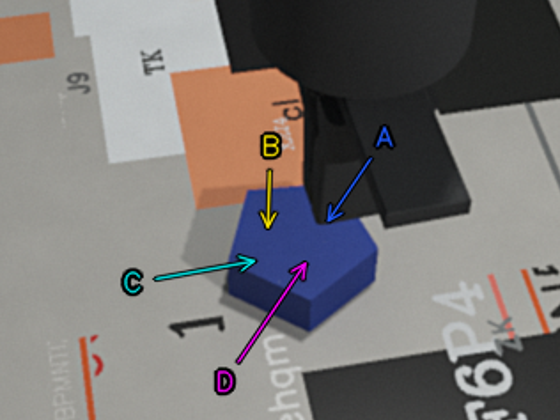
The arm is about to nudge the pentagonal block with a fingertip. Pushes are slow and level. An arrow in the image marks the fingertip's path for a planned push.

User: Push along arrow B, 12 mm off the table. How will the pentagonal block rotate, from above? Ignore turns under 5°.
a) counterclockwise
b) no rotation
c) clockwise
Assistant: a
